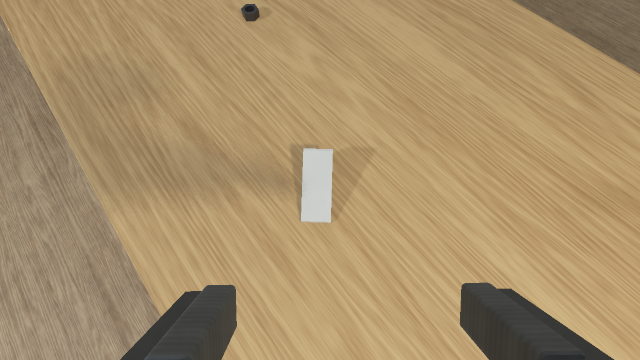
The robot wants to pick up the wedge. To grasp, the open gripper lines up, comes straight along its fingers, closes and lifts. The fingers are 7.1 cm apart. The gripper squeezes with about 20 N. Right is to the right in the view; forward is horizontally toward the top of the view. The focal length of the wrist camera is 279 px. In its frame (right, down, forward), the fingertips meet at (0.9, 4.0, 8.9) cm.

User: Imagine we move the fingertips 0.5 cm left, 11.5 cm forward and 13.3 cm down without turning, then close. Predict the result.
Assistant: It's held firmly, and lifts cleanly.

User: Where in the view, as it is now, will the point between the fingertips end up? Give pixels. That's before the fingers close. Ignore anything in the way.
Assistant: (323, 171)

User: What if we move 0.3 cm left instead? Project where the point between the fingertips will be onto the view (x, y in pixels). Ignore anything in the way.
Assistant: (337, 305)

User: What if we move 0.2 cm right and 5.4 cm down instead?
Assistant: (341, 307)
